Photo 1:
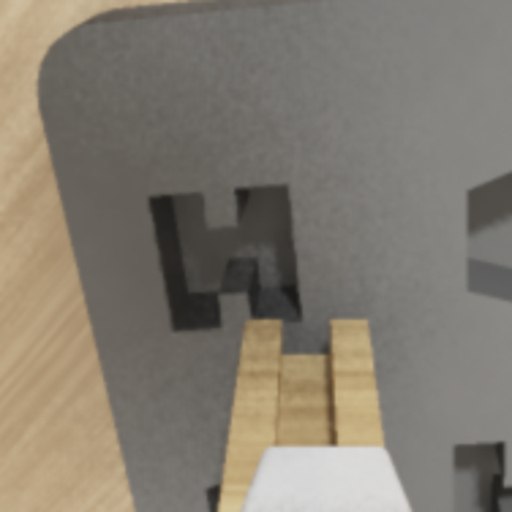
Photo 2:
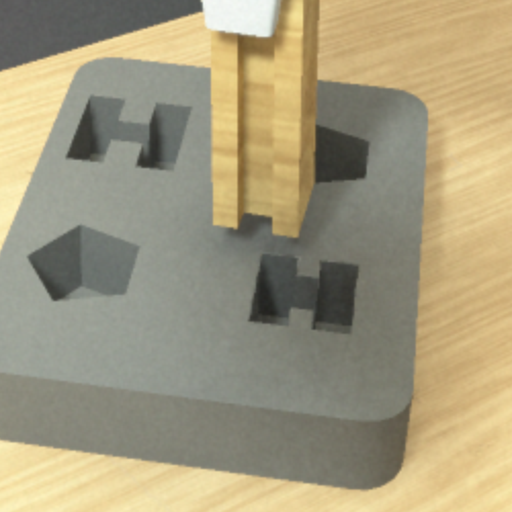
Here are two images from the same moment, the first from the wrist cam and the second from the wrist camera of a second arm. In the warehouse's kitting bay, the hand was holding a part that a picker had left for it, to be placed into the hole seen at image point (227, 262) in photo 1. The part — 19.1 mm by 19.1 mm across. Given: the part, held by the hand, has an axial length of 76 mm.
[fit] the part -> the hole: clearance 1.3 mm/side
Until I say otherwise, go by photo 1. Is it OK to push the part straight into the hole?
Not yet. Swing the part's rear end 2 deg left, pivoting on its tip. Roll it 5 deg counterclockwise, as seen from its rear end. Shift the part 0.0161 m left and 0.0124 m closer to the camera. Then slide it straight in.
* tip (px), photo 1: (307, 377)
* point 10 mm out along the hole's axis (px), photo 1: (221, 283)
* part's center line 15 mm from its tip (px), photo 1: (306, 417)
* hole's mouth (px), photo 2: (305, 291)
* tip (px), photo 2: (264, 203)
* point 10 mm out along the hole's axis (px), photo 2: (307, 256)
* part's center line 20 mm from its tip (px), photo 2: (265, 132)
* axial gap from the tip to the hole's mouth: 0.0092 m
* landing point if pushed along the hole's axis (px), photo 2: (262, 235)
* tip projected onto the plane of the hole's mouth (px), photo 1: (309, 354)
